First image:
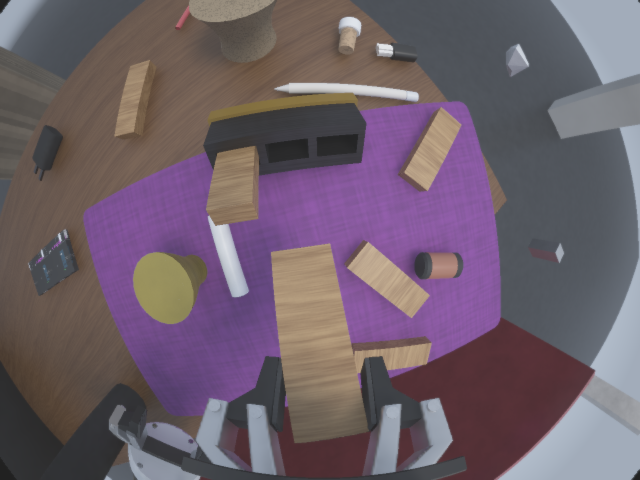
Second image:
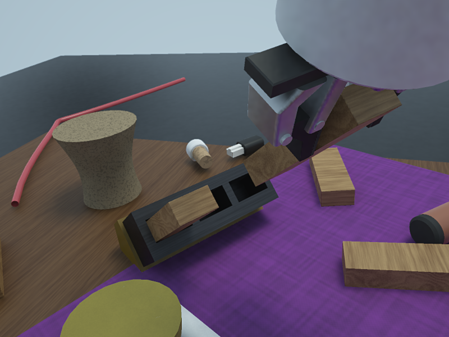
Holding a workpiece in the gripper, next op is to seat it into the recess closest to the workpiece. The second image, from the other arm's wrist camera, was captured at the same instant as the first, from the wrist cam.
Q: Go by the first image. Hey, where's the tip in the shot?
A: (301, 255)

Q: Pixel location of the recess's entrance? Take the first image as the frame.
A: (287, 150)

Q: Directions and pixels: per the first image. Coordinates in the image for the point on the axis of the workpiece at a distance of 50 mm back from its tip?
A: (318, 360)

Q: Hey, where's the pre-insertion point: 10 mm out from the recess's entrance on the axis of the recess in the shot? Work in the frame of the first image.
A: (288, 159)

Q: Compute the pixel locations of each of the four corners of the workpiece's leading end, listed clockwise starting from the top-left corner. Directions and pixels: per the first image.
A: (270, 251), (329, 243), (329, 258), (276, 266)

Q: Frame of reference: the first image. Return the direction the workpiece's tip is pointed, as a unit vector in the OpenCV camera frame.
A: [-0.17, -0.83, 0.54]

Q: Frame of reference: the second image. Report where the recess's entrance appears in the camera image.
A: (211, 202)

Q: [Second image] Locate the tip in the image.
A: (267, 165)

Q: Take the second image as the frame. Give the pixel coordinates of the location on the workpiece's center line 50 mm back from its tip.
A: (321, 130)

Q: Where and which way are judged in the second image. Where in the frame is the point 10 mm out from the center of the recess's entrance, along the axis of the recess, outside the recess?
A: (216, 199)

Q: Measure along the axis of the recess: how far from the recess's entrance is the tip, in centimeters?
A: 8.34 cm

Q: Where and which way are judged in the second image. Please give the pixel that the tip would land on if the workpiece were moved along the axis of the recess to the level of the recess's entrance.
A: (212, 202)

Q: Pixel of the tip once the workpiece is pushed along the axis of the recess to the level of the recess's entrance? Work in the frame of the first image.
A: (288, 150)

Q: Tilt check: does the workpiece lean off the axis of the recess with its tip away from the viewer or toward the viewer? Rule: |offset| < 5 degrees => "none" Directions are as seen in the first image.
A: none

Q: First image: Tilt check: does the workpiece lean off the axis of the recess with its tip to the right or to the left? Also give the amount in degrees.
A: 0 degrees

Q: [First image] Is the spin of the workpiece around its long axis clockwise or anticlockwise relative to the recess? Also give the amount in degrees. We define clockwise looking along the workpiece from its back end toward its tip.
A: 0 degrees

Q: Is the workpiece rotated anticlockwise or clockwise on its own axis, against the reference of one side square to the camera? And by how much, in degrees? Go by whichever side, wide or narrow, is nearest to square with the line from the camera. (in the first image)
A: anticlockwise, 1 degree
